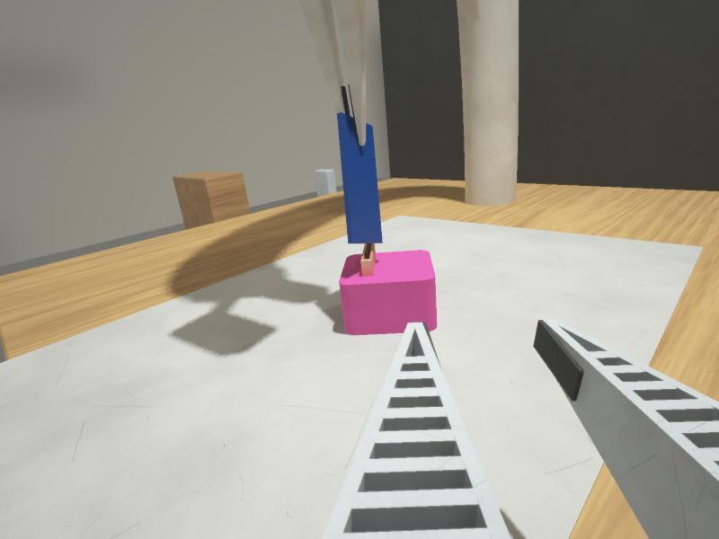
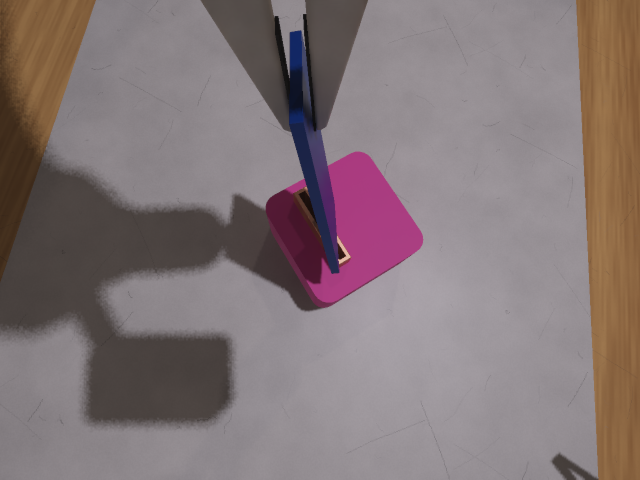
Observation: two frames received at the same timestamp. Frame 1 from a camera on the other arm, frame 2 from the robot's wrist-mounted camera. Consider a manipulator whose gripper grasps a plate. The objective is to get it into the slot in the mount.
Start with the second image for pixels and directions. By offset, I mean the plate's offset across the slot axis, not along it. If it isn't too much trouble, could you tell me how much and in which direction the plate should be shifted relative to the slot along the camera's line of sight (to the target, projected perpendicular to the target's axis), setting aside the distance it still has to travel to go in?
6.3 mm away from the camera
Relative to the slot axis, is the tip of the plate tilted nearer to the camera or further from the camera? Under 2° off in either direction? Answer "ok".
nearer
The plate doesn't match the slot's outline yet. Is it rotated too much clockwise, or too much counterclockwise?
It's rotated too much clockwise.
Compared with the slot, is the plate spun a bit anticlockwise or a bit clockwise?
clockwise
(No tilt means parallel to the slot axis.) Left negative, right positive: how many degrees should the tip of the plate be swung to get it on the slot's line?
-15°
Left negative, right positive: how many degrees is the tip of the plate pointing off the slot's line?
15°
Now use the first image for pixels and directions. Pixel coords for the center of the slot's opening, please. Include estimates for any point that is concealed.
(368, 250)
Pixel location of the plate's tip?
(366, 243)
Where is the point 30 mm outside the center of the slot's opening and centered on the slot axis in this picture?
(364, 209)
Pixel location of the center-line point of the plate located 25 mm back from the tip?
(363, 207)
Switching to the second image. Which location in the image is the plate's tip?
(333, 236)
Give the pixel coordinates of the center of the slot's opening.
(322, 224)
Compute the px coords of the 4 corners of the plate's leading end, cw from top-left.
(327, 203), (334, 202), (339, 273), (331, 274)
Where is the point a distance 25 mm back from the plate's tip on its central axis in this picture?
(325, 204)
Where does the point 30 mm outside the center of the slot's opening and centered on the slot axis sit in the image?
(326, 203)
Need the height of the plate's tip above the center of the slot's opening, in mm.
8.0
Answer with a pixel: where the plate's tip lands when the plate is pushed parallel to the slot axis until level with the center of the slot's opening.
(331, 240)
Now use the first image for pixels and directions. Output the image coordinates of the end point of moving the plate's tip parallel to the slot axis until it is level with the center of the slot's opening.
(367, 254)
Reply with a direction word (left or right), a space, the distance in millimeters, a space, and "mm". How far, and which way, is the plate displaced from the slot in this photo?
left 0.8 mm
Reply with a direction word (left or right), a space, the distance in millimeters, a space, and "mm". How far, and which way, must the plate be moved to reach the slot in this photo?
right 0.8 mm
